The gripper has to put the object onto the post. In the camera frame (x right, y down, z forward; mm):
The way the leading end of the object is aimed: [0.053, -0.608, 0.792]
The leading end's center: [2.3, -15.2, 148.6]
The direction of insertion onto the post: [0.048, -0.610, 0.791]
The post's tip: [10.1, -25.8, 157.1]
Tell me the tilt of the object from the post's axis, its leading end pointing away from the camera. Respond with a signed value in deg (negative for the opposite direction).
0
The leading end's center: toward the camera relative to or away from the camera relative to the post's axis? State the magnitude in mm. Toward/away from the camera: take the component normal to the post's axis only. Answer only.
away, 3 mm
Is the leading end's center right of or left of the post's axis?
left
